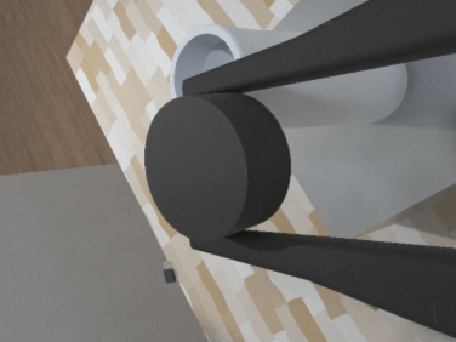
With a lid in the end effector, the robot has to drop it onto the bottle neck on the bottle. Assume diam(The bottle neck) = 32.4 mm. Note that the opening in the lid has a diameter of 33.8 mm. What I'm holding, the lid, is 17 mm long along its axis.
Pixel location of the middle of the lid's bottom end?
(233, 160)
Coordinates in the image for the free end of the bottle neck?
(202, 77)
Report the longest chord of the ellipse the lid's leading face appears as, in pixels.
136
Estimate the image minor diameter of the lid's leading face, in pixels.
103
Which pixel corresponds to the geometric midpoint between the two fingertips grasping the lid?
(192, 164)
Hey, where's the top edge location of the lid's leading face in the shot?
(229, 92)
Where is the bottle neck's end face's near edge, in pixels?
(242, 72)
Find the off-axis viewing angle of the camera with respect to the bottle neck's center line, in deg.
44
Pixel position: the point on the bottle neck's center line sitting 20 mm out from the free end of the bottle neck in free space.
(154, 75)
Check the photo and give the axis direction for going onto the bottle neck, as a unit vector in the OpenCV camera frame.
[0.78, -0.09, 0.61]
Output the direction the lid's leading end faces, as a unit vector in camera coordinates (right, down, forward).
[0.79, -0.15, 0.59]
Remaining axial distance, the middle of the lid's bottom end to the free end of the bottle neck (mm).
8.4 mm
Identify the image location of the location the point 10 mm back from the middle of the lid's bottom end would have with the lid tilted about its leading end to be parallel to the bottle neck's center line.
(208, 163)
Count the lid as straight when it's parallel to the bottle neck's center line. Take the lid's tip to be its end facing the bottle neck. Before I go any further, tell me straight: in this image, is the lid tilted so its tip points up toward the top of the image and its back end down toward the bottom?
Yes
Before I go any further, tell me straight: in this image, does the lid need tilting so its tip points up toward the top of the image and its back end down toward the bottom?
No
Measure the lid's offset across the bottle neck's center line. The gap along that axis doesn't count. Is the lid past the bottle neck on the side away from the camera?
No
